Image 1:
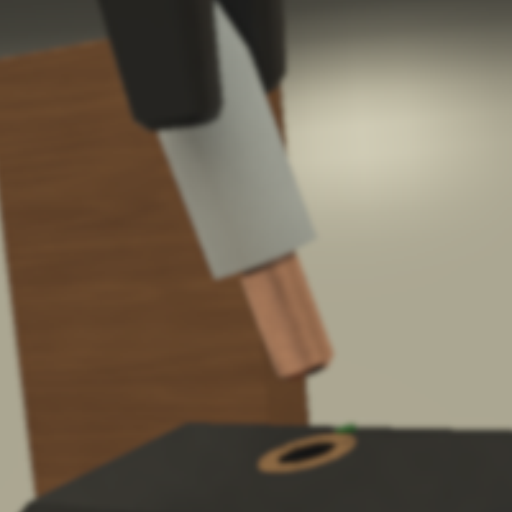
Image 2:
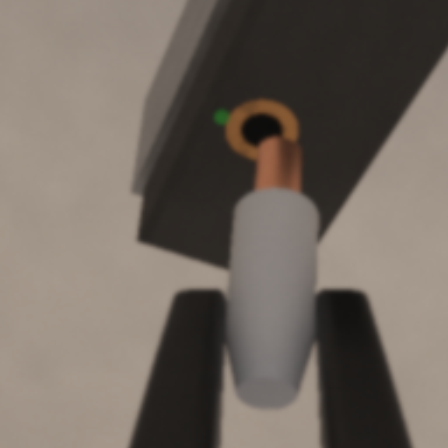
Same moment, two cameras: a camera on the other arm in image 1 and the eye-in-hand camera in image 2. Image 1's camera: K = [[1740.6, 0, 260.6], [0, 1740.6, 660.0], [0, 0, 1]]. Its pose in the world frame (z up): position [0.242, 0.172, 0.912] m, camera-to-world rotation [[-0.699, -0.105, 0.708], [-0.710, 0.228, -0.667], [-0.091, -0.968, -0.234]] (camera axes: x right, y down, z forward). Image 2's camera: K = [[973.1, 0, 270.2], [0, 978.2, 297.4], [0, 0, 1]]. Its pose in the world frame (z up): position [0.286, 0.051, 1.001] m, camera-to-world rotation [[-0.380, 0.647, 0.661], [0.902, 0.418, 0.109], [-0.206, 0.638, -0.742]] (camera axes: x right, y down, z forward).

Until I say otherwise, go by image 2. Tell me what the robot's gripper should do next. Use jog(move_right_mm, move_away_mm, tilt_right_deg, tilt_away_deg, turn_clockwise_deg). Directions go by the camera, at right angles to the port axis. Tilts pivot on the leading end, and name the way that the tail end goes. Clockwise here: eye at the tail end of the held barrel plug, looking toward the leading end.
jog(-2.3, 3.3, 3, -8, 0)
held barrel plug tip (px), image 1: (309, 373)
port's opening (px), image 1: (306, 453)
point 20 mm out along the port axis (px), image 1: (252, 245)
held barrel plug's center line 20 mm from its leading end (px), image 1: (228, 159)
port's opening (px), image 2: (261, 130)
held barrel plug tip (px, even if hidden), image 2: (280, 148)
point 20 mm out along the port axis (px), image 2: (260, 233)
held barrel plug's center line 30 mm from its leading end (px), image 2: (268, 354)
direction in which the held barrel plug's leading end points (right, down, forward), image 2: [0.05, -0.81, 0.58]
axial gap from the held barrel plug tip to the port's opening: 8.2 mm
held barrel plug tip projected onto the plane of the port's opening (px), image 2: (279, 109)
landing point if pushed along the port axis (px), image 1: (331, 457)
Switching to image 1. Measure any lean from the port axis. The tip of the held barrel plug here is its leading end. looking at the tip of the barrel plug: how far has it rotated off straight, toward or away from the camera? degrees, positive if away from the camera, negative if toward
-5.7°
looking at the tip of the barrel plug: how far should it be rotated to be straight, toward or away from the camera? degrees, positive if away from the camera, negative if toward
+5.7°
